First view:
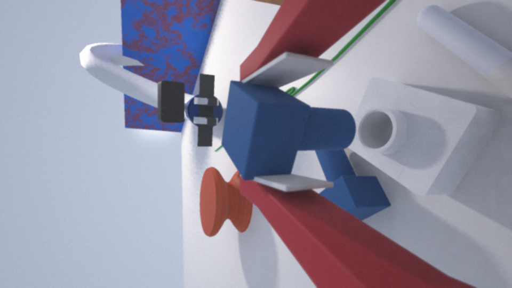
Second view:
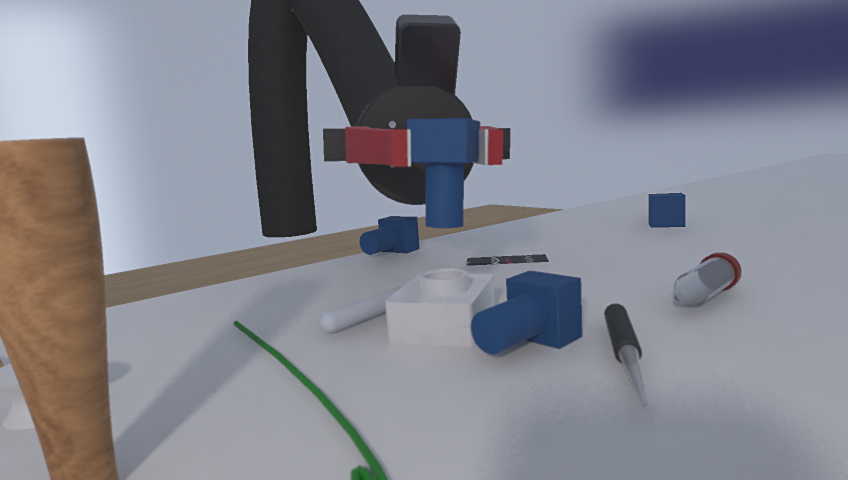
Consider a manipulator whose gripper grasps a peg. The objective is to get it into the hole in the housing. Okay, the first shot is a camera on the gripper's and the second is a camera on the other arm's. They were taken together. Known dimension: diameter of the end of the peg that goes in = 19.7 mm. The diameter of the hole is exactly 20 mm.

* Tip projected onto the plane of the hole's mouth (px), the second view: (447, 272)
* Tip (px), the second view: (444, 225)

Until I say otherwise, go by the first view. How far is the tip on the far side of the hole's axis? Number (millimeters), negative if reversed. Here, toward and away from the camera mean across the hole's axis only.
-1.4

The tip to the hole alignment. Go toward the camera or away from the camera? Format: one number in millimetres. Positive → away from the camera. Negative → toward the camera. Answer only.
1.4
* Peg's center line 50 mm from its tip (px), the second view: (444, 126)
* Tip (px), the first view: (339, 129)
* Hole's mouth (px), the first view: (374, 129)
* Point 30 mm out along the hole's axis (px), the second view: (440, 216)

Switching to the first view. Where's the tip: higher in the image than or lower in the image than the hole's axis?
Lower

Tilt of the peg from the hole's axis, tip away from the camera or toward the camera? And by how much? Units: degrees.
Away, 1 deg
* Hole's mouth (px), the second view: (443, 273)
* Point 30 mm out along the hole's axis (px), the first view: (330, 124)

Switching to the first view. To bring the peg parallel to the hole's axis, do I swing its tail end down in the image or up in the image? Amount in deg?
Up, 4 deg

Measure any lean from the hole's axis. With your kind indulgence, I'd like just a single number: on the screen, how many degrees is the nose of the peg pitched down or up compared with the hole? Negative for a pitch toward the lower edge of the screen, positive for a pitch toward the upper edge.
+4°
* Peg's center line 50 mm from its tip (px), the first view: (244, 127)
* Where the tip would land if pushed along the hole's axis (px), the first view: (376, 133)
